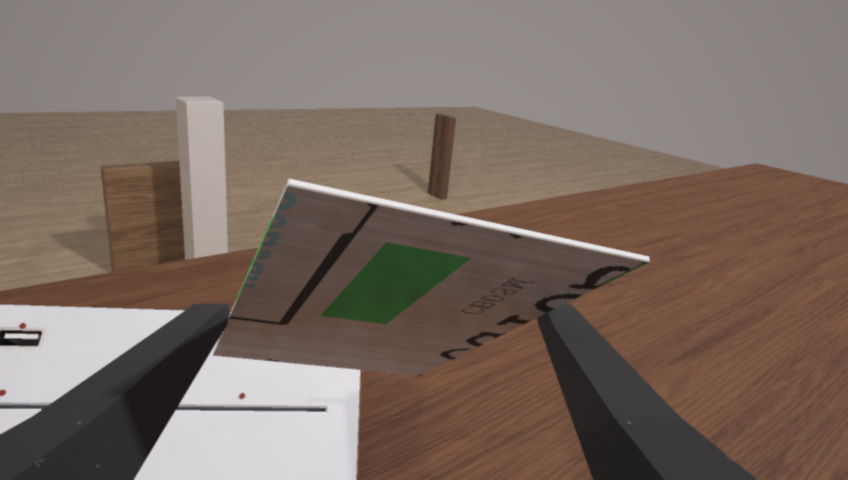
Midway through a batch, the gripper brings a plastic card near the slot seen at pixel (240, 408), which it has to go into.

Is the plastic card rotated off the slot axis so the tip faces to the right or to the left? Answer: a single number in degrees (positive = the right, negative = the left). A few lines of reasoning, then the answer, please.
Tip at (323, 364)
50 mm back along its center line: (393, 306)
If it were straight, that would be at (318, 299)
The difference has a component of 75.7 px to the right
At about 5.55 px/mm, that's 75.7 / 5.55 = 13.6 mm
Its rear end leans asin(13.6 / 50) = 16° that way, so its tip points to the left
=> -16

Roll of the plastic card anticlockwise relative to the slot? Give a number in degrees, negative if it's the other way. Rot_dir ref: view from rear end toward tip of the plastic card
-1

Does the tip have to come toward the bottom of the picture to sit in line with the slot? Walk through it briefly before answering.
Tip at (323, 364), slot at (240, 408)
Gap along the axis ≈ 47.5 mm
Pushed straight in, it lands at (325, 398)
Its miss has a component of 12.5 px toward the top of the picture
Scale that way ≈ 3.15 px/mm
Offset = 12.5 / 3.15 = 4.0 mm
=> Yes
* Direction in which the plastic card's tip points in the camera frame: [-0.41, 0.40, 0.82]
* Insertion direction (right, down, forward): [-0.14, 0.43, 0.89]
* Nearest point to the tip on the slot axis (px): (212, 377)
